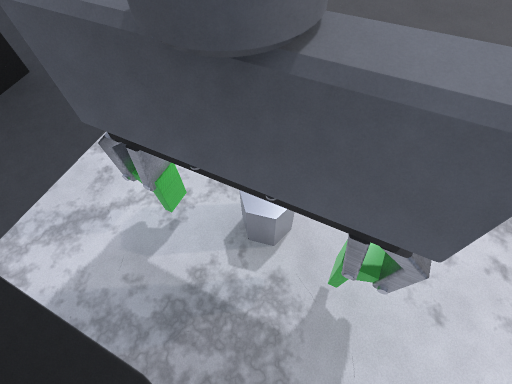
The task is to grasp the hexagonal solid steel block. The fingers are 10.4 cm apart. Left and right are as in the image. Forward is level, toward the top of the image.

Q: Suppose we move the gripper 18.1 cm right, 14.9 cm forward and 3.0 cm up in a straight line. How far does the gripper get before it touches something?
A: All the way
